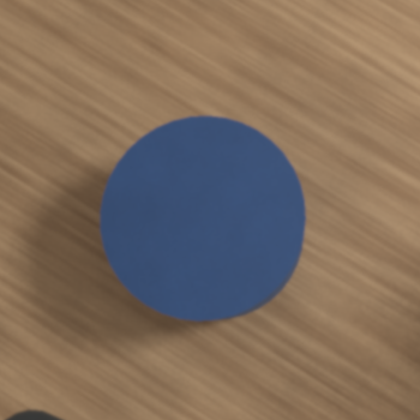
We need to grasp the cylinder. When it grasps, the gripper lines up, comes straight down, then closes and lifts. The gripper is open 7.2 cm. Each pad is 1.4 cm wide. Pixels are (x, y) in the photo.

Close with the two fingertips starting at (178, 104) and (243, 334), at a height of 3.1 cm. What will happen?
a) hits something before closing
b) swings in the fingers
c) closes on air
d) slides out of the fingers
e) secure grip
e
